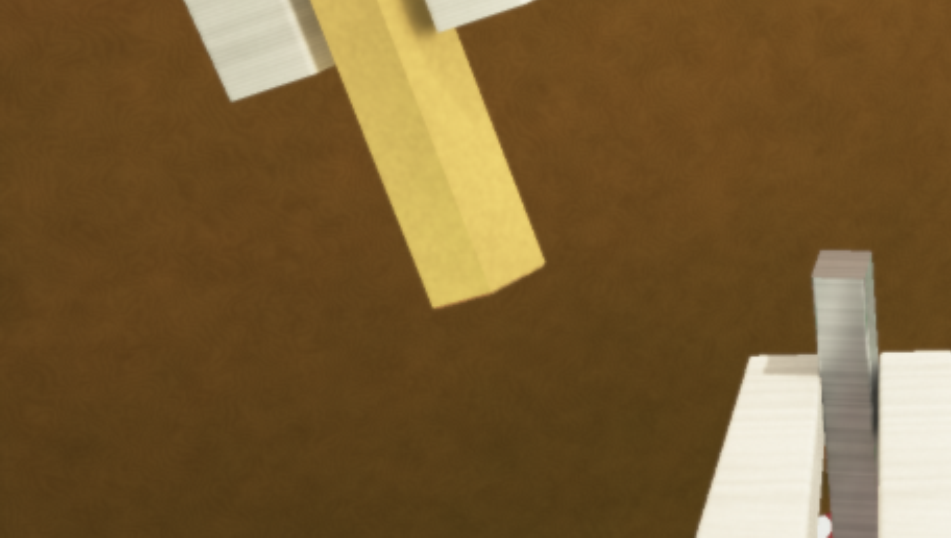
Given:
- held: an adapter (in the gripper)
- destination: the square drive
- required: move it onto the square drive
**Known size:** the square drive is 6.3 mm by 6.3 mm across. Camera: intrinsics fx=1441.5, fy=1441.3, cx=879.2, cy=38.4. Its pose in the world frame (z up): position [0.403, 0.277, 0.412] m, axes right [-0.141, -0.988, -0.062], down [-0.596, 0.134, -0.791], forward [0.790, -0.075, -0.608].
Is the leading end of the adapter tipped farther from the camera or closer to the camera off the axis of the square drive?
closer
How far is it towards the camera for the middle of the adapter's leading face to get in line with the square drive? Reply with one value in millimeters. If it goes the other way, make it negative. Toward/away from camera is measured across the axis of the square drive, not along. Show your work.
Leading end at [489, 281], square drive at [842, 264]
Gap along the axis ≈ 14.0 mm
Pushed straight on, it lands at [509, 396]
Its miss has a component of 81.9 px closer to the camera
Scale that way ≈ 4.87 px/mm
Offset = 81.9 / 4.87 = 16.8 mm
So: -16.8
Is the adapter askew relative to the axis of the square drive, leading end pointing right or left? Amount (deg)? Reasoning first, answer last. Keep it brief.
Leading end at [489, 281]
20 mm back along its center line: [416, 96]
If it were straight, that would be at [457, 100]
The difference has a component of 47.8 px left
At about 10.65 px/mm, that's 47.8 / 10.65 = 4.5 mm
Its back end leans asin(4.5 / 20) = 13° that way, so its leading end points right
So: right, 13°
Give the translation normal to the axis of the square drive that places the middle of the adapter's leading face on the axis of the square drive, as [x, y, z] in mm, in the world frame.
[18.3, -36.8, -6.7]
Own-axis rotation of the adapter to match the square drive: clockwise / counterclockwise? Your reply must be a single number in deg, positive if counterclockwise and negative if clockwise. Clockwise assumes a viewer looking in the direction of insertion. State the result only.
+1
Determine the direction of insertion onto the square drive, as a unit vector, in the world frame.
[-0.26, 0.05, -0.96]
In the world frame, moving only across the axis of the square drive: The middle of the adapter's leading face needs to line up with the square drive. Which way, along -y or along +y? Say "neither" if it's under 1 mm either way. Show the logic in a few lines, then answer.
Move right ≈ 38.0 mm, along [0.05, -1.00, -0.06]
Move farther from the camera ≈ 16.8 mm, along [0.96, 0.07, -0.26]
y: 38.0 × -1.0 + 16.8 × 0.07 = -36.8 mm
So: -y
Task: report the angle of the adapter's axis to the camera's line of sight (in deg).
78°
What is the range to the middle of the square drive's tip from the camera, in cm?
17.4 cm
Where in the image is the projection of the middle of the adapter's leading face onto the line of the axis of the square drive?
[834, 159]
